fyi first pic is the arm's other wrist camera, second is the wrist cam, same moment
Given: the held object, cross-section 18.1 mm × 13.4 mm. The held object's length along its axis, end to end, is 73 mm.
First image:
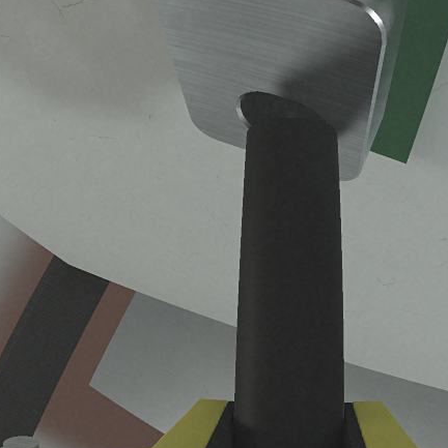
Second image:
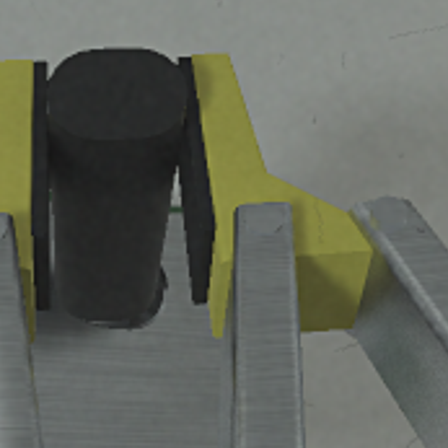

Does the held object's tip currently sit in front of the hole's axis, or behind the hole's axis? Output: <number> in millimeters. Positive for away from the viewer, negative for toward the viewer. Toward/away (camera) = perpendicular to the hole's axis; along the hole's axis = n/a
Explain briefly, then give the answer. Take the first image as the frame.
The first image: tip at x=291, y=136, hole at x=283, y=123
The second image: tip at x=106, y=286, hole at x=115, y=284
Let g be the gap along the axis, d the offset away from the first image's camera, and s the offset to the right in the first image
s ≈ 2.7 mm
In the first image it looks 1.5 mm out along the axis: 0.84 g + 0.54 d - 0.01 s = 1.5
In the second image it looks -0.6 mm across the axis (down is positive): -0.59 d - 0.8 s = -0.6
Solving: g = 3.5 mm, d = -2.6 mm
=> -2.6

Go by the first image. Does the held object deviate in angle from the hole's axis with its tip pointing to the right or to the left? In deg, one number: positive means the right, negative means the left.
-22

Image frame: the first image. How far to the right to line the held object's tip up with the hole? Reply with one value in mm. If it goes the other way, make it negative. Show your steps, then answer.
Tip at x=291, y=136, hole at x=283, y=123
Gap along the axis ≈ 3.6 mm
Pushed straight in, it lands at x=298, y=123
Its miss has a component of 13.4 px to the right
Scale that way ≈ 4.9 px/mm
Offset = 13.4 / 4.9 = 2.7 mm
=> -2.7
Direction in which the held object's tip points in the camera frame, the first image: [0.01, -0.93, 0.37]
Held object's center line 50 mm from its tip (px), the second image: x=113, y=169
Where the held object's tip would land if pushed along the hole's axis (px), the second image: x=98, y=291

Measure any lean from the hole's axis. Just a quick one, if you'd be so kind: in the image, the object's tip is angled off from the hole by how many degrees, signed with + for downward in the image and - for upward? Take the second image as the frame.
+3°

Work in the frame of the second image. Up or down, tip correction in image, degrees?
Up 3°

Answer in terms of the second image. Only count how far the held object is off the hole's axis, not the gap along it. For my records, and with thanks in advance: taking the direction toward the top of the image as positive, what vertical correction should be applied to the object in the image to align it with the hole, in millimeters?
+1.7 mm

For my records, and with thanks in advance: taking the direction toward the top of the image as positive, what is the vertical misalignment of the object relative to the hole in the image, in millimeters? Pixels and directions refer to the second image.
-1.7 mm
